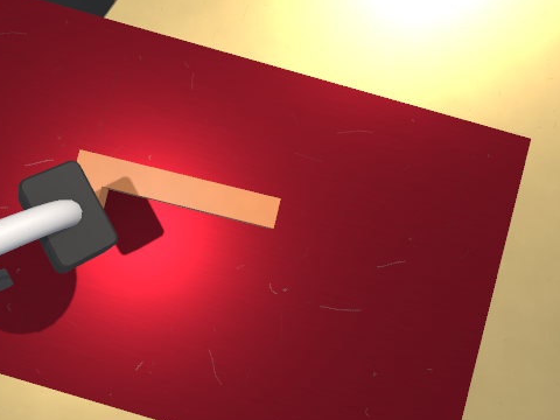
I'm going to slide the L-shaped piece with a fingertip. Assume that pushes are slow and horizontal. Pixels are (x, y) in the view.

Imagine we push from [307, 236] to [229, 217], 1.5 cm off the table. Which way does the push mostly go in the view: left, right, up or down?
left

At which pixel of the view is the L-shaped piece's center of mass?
[152, 197]

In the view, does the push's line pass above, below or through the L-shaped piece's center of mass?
Through it

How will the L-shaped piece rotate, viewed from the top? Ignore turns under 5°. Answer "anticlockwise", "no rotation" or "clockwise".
no rotation
